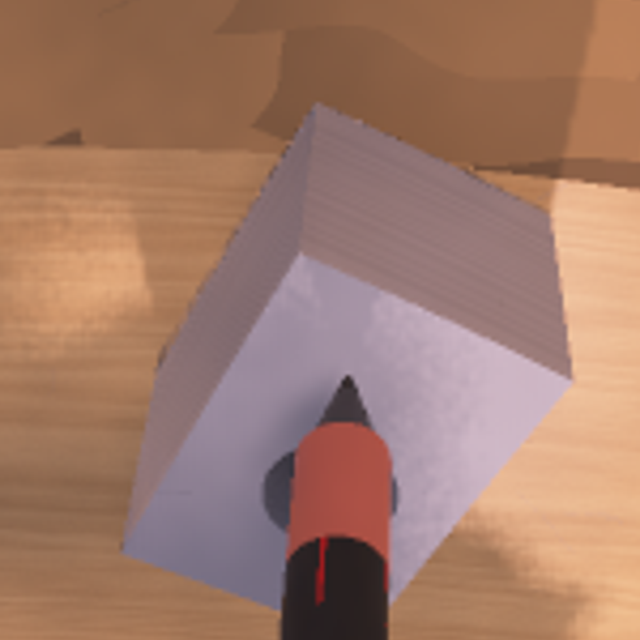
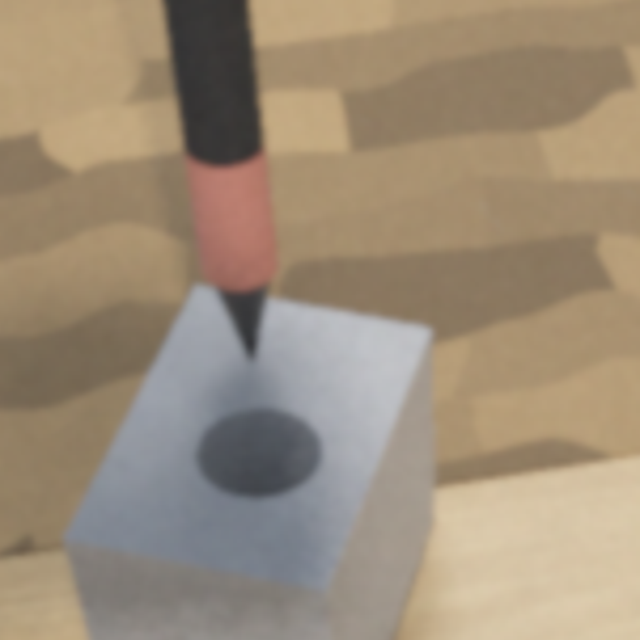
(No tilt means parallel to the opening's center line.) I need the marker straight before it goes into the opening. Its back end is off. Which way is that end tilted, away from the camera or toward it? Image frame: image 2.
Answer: Away from the camera.
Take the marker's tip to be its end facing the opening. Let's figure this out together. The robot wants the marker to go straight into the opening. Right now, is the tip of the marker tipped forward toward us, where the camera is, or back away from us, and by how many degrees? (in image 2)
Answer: Forward toward us, 2 degrees.
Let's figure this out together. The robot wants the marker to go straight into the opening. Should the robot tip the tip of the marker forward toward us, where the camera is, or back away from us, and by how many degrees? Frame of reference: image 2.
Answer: Back away from us, 2 degrees.
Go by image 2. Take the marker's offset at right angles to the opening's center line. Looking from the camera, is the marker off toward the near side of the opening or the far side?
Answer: Far side
